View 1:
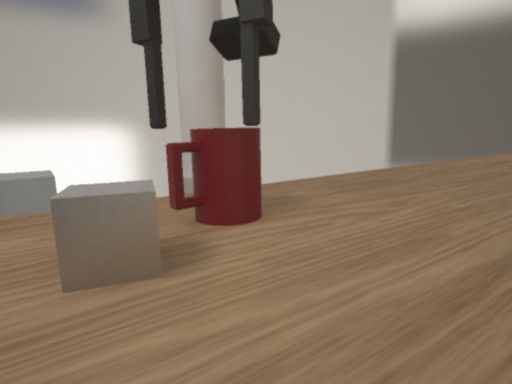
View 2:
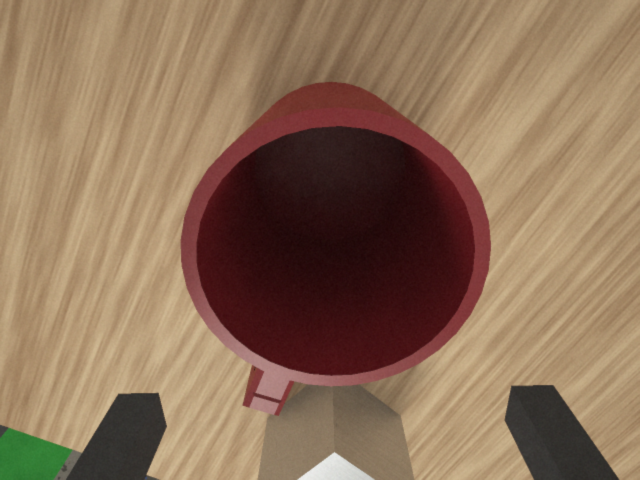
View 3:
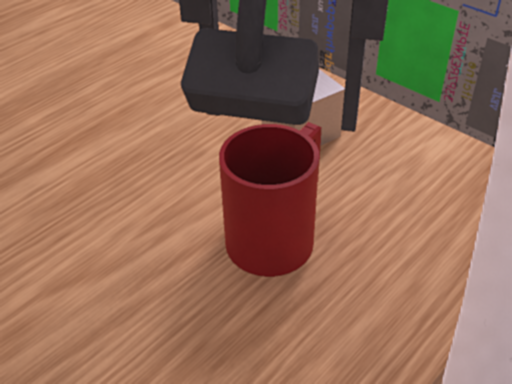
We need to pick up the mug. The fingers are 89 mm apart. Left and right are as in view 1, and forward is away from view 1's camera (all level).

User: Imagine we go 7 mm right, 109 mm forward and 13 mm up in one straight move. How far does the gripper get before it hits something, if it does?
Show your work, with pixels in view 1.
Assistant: Path of the gripper's tip: (201, 127) to (221, 118)
Height above the table: 91 mm to 104 mm
Nothing is in the way.
Answer: All the way
